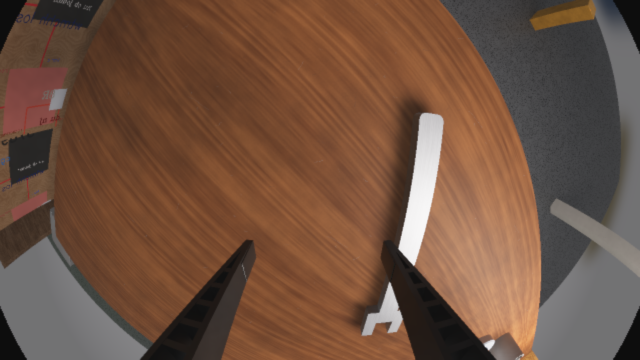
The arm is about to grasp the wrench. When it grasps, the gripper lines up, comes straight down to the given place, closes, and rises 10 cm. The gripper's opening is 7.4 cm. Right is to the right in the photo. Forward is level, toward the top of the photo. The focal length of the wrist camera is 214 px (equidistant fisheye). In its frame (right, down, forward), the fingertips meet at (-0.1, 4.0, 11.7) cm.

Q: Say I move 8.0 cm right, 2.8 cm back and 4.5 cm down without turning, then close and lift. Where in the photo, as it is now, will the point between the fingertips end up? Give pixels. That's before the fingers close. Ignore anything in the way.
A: (410, 241)

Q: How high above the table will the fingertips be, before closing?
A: 0.6 cm

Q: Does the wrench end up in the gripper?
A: Yes.
